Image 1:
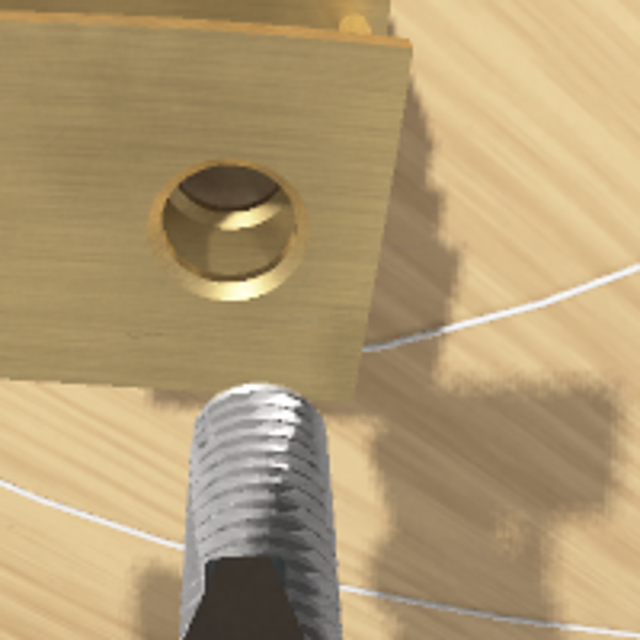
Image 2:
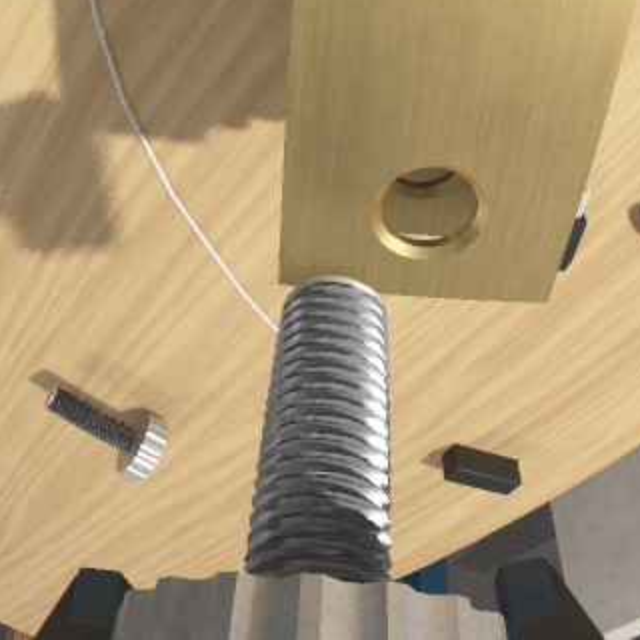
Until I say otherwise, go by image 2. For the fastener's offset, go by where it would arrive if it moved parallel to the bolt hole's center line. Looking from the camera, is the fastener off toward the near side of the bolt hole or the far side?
Far side

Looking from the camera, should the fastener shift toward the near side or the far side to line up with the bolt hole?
Near side

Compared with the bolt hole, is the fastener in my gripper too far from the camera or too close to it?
It's too far from the camera.

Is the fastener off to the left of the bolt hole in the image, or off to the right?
It's off to the left.

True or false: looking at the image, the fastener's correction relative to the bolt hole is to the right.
True

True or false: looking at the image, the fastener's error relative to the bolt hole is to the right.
False
